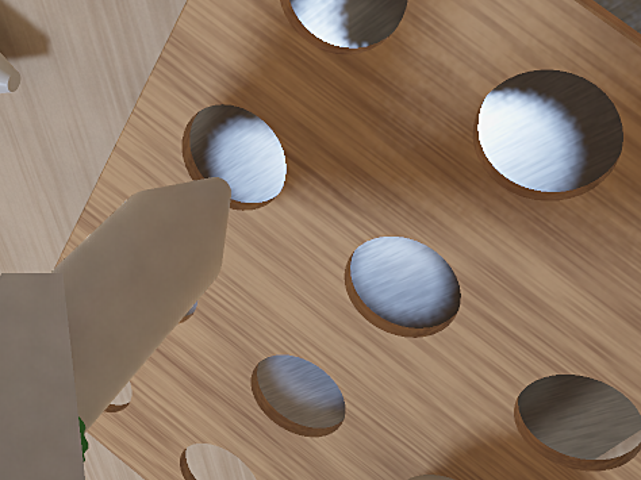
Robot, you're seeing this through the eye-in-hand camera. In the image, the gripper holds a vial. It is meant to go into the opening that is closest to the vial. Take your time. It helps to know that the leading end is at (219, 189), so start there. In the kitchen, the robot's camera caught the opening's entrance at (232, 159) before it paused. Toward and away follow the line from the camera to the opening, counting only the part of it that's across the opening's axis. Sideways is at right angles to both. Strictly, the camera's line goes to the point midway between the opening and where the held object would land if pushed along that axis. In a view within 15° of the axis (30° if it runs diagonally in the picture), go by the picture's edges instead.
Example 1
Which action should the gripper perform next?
Tilt the vial's rear end 2.6° nearer to the camera, pivoting on its leading end. Move the vial 3 mm toward the top of the picture and 5 mm nearer to the camera. Then slide it straight in.

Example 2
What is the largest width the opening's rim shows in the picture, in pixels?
116

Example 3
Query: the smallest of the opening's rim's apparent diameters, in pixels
93

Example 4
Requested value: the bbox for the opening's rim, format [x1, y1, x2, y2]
[181, 104, 285, 210]

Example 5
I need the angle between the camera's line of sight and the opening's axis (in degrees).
37.5

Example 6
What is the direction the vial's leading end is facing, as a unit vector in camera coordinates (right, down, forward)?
[0.52, -0.57, 0.64]

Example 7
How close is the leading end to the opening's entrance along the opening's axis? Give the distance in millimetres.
3 mm

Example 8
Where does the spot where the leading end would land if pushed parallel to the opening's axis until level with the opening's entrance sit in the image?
(226, 182)

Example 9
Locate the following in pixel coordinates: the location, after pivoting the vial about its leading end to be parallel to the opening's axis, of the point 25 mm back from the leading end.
(159, 247)
